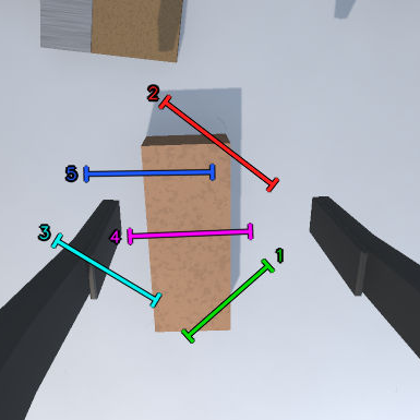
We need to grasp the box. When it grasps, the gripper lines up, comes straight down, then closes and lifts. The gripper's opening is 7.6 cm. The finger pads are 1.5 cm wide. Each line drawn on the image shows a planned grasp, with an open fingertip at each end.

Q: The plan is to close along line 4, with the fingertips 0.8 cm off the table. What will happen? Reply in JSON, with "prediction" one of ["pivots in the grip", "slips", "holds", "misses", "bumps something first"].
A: {"prediction": "holds"}
